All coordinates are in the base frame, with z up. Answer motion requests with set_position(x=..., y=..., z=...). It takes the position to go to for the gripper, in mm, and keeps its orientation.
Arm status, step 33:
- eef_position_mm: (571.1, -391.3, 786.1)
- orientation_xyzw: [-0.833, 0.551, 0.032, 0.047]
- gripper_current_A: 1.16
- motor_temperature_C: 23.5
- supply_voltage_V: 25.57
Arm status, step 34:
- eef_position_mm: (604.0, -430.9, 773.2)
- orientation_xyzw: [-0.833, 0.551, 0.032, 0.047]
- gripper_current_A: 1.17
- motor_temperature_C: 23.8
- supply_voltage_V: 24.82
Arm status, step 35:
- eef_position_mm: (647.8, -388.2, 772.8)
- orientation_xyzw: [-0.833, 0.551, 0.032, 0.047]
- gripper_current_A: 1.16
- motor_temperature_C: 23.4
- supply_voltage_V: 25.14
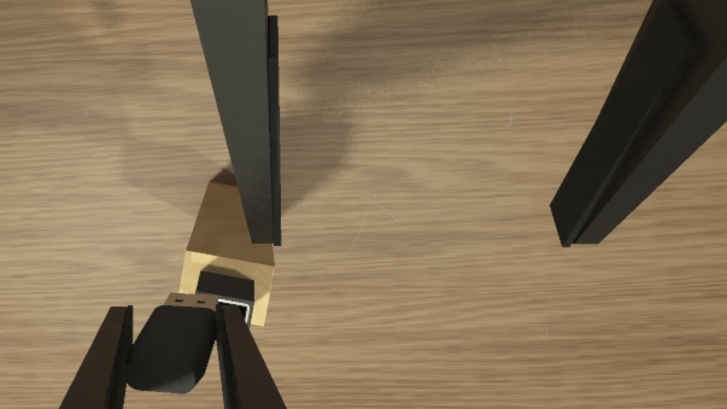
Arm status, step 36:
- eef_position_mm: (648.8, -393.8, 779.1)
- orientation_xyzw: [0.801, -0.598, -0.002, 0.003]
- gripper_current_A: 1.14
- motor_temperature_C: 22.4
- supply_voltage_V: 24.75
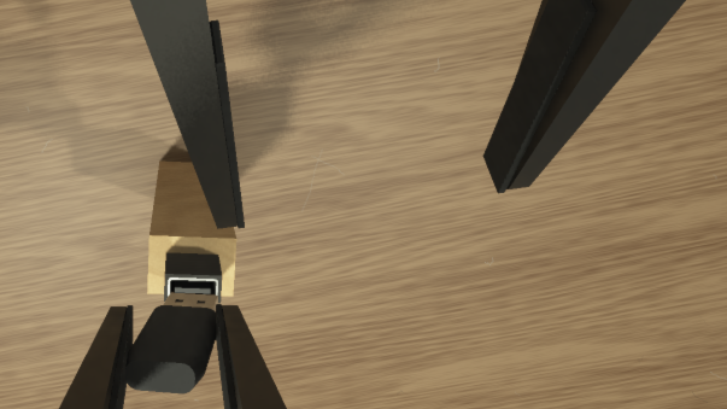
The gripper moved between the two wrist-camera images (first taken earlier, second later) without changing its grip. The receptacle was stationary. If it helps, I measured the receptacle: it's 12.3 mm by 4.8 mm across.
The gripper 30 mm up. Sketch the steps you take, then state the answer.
Now at (648.8, -393.8, 779.1)
Move by (0.0, 0.0, 30.0)
x: 648.8 + 0.0 = 648.8
y: -393.8 + 0.0 = -393.8
z: 779.1 + 30.0 = 809.1
Final answer: set_position(x=648.8, y=-393.8, z=809.1)
